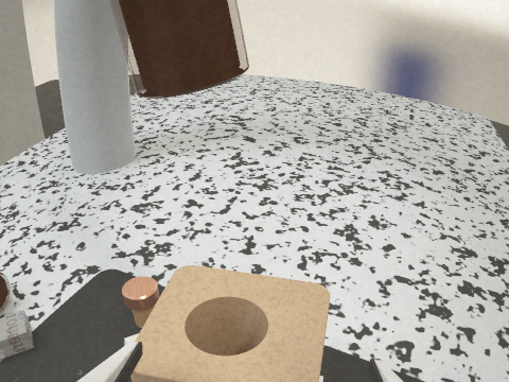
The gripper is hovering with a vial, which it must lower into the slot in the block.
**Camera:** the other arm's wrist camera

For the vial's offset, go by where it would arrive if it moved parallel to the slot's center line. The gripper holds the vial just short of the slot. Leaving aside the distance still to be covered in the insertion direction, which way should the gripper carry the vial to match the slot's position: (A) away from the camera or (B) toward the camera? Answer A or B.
A
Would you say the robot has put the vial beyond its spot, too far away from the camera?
No
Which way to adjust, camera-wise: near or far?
Far.
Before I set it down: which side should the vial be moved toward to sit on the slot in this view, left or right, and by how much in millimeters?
Right, 6 millimeters
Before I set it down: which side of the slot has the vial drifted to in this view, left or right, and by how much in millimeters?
Left, 6 millimeters
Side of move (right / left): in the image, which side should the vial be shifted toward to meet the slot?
Right
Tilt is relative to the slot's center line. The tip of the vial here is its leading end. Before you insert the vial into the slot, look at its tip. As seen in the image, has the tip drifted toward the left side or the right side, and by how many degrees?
The right side, 11 degrees
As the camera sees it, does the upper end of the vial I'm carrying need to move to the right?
Yes
